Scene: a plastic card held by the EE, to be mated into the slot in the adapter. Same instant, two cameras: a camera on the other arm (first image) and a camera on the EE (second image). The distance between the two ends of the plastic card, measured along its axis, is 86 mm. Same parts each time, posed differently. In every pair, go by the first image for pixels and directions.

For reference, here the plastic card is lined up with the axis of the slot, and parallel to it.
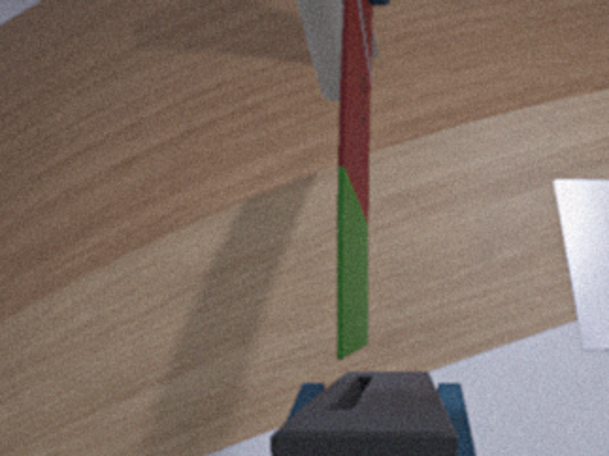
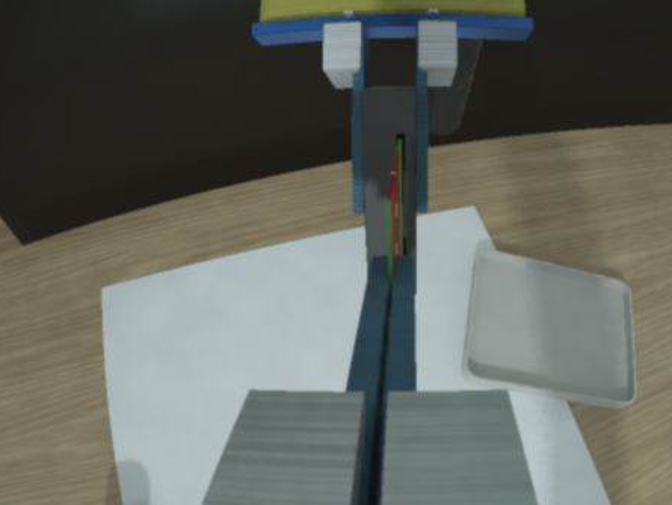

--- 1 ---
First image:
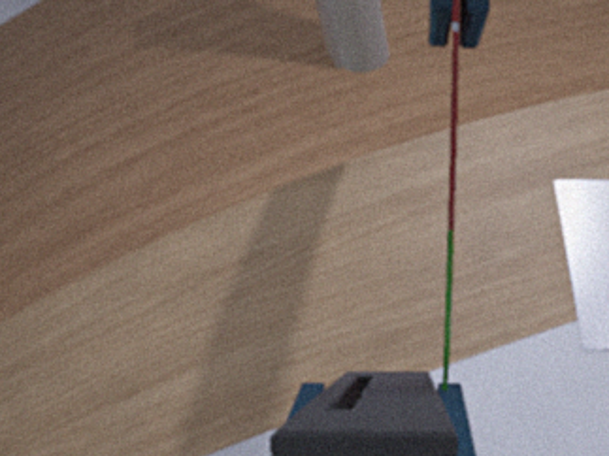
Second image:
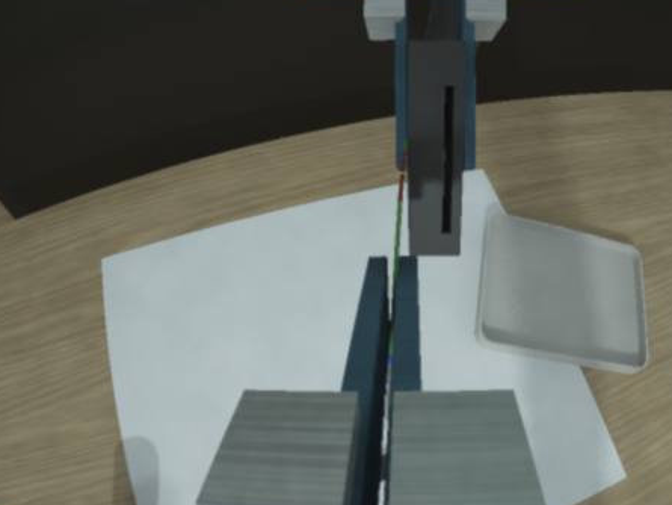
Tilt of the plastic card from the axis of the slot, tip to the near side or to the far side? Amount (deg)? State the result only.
4° to the far side
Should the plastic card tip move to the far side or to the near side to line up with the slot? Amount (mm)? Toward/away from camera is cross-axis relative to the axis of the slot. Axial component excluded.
17.9 mm to the near side
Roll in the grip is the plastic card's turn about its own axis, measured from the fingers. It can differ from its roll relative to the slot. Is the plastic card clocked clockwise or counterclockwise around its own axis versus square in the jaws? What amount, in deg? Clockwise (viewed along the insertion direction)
4° clockwise
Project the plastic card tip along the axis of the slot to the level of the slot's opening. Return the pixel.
[446, 378]

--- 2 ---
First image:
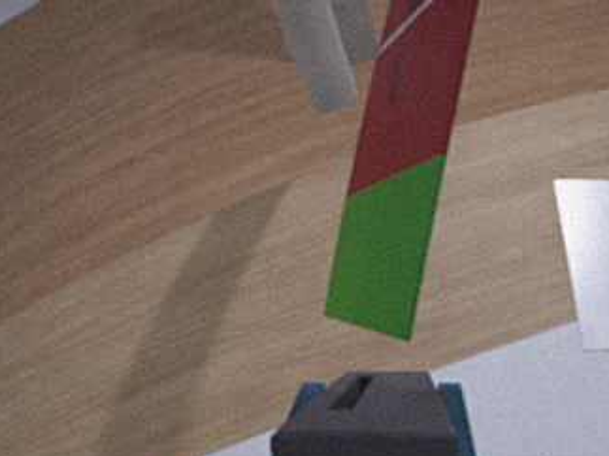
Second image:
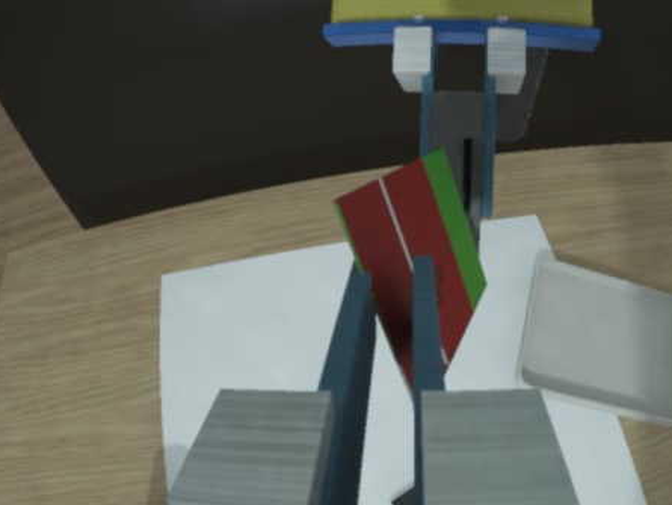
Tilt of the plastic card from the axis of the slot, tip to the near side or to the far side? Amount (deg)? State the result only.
2° to the far side
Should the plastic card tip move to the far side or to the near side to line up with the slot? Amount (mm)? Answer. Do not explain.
0.0 mm
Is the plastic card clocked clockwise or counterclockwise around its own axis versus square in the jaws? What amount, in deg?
20° counterclockwise
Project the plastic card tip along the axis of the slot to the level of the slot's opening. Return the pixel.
[356, 387]

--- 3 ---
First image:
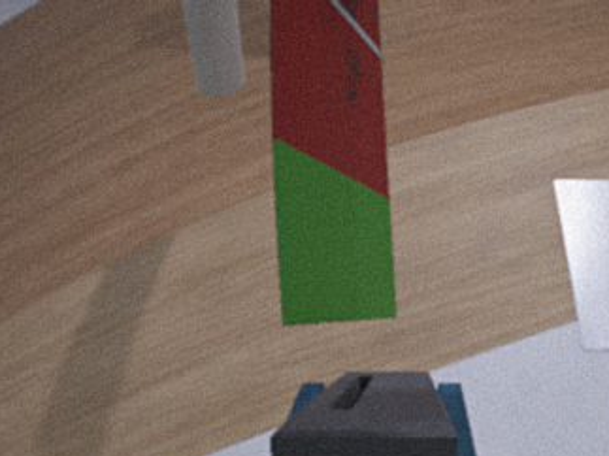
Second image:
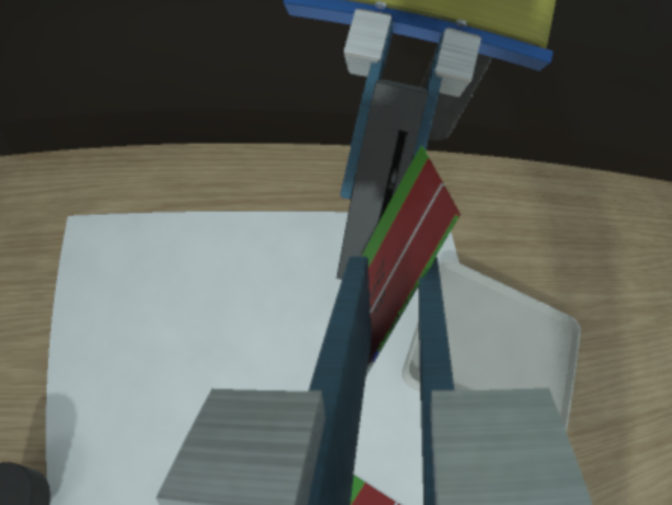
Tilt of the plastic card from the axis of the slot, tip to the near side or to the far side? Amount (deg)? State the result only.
0°
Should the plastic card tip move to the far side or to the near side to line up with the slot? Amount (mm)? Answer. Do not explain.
0.4 mm to the near side
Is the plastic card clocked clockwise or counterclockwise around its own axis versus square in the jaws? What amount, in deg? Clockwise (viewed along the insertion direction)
29° clockwise
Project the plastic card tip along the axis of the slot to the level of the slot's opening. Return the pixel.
[353, 387]

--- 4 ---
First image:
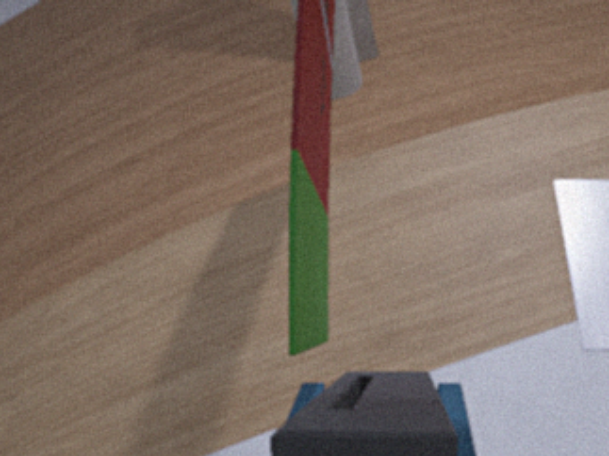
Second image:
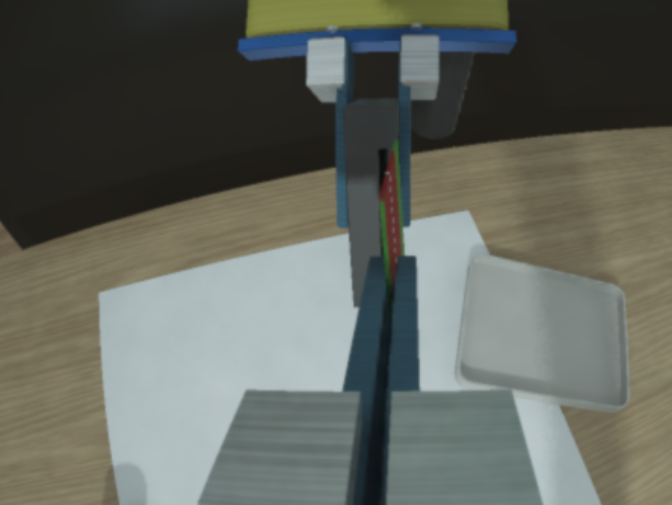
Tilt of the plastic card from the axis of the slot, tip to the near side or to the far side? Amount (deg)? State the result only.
0°
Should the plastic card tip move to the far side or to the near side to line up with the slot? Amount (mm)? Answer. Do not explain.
5.2 mm to the far side
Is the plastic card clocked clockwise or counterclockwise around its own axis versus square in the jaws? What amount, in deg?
3° counterclockwise
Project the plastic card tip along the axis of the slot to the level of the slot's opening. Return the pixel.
[314, 391]

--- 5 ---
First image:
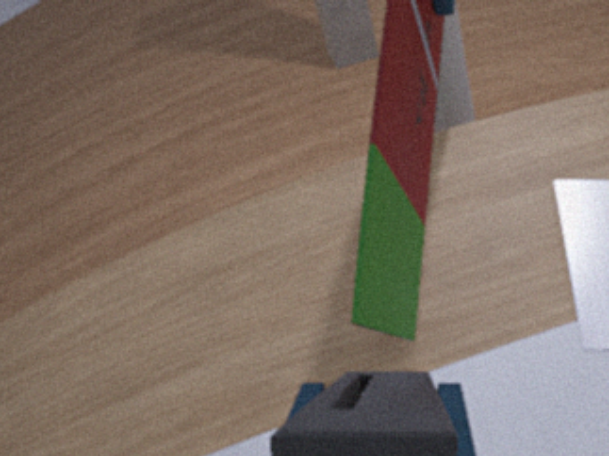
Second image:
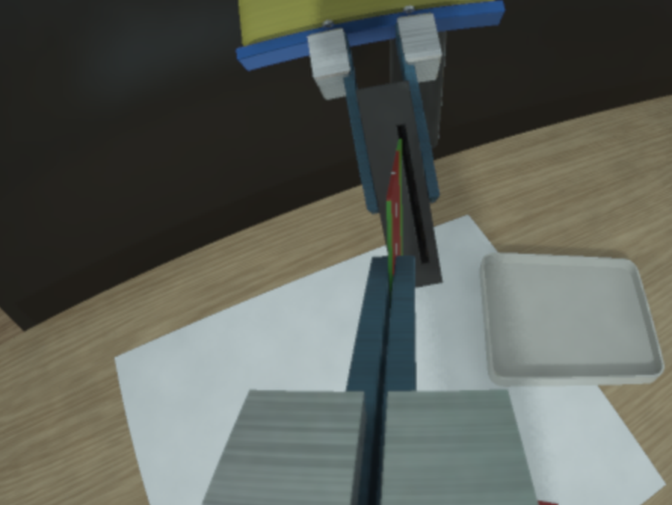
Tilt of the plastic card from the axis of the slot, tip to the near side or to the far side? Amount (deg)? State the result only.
3° to the near side
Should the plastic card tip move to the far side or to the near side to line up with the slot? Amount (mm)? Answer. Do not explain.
2.6 mm to the near side
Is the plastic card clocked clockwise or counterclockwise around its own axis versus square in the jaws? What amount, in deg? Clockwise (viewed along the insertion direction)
0°
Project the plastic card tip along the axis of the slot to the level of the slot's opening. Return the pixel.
[390, 385]
